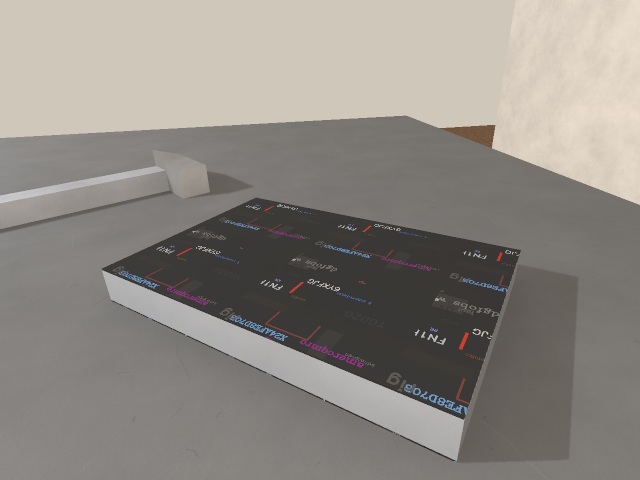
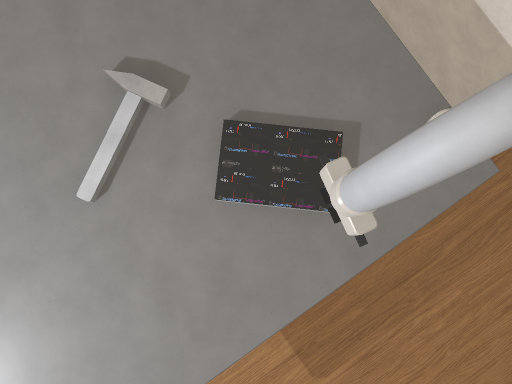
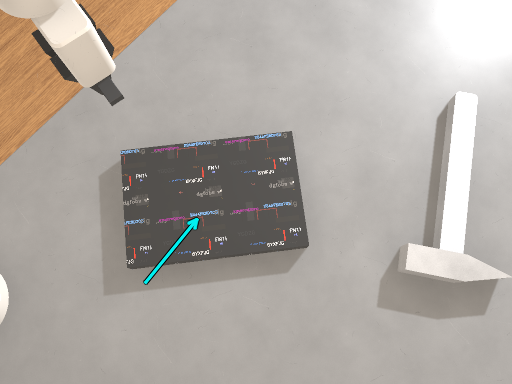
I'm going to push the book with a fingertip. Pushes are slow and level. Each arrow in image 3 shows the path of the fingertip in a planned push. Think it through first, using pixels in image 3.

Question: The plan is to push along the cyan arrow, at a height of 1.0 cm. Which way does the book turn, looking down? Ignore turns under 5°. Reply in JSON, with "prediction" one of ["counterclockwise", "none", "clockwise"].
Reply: Center of mass: (213, 198)
Path: (145, 282) to (196, 219)
The line of the push goes through the center of mass.
The fingertip meets that side 45° from head-on, so it slides along it, and the force ends up left of the center of mass.
That turns it clockwise.
Answer: {"prediction": "clockwise"}
